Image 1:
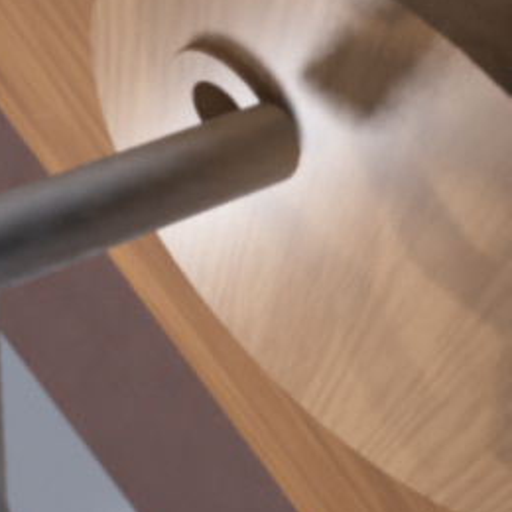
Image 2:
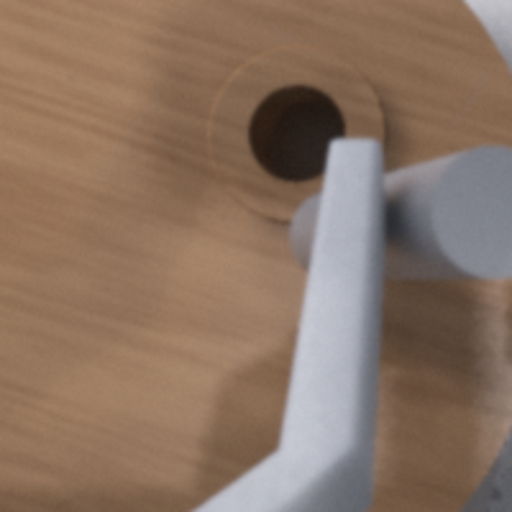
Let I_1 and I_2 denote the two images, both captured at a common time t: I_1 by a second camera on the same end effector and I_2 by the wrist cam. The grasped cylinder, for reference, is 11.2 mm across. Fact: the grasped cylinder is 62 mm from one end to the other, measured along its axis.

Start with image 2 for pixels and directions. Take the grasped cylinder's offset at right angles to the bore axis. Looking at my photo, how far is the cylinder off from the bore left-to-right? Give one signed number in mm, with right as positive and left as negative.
+5.3 mm
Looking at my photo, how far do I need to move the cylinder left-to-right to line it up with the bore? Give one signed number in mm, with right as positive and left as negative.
-5.3 mm
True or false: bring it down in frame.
False
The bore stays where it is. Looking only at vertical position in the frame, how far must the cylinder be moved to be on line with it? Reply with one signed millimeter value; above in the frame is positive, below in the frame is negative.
+13.4 mm
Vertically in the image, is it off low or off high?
Low
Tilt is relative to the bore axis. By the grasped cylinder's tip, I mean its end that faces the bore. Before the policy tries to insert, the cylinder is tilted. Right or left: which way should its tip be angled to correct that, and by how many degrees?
Right, 18.2 degrees
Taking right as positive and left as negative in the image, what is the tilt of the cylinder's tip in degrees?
-18.2°
